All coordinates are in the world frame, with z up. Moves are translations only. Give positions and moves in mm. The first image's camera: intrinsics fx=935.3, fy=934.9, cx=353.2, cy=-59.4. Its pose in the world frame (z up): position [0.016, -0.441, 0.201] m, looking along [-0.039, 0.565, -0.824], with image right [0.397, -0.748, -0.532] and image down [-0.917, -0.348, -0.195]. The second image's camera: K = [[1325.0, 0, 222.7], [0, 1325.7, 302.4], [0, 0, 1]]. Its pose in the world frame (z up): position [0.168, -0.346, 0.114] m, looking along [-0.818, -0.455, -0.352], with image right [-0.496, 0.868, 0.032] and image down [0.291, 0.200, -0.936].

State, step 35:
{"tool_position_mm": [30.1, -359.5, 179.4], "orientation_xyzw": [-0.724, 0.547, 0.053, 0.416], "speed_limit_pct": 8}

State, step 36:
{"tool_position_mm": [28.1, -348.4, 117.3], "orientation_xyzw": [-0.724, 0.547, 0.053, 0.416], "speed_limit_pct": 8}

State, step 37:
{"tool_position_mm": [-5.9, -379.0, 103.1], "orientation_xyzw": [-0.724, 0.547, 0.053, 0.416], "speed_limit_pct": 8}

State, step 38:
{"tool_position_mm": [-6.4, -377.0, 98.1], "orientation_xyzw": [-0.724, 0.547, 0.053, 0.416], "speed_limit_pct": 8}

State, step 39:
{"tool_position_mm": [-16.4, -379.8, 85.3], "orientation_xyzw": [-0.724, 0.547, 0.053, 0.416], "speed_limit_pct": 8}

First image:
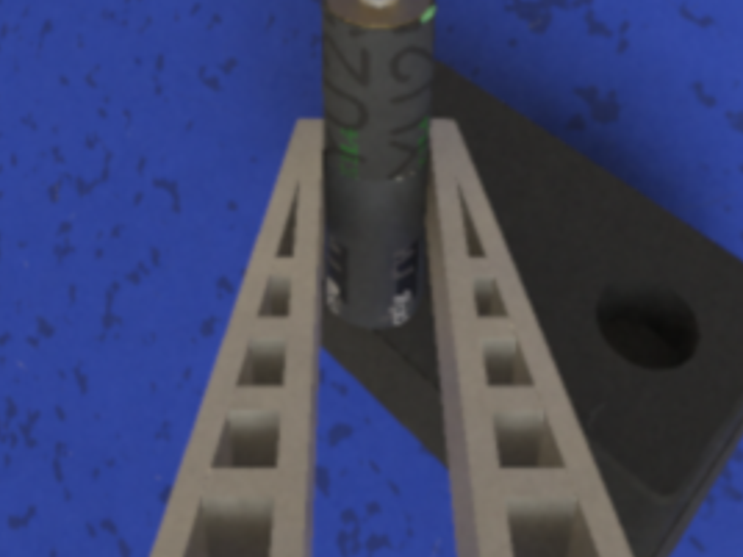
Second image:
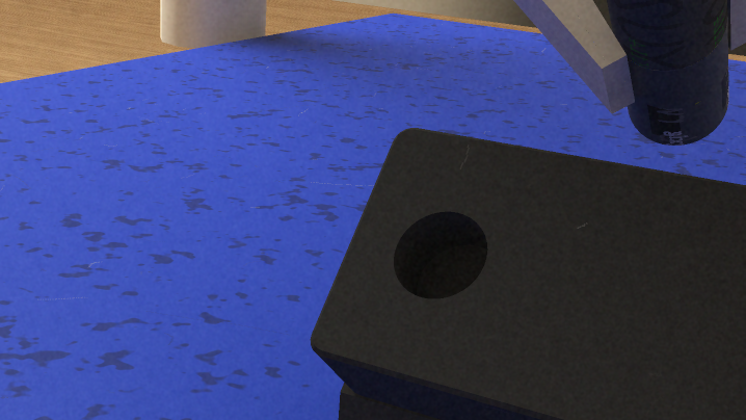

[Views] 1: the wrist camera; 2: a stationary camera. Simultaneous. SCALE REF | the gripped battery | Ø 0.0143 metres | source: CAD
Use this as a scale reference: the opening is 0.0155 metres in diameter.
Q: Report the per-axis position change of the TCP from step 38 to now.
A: [-10.0, -2.8, -12.8]
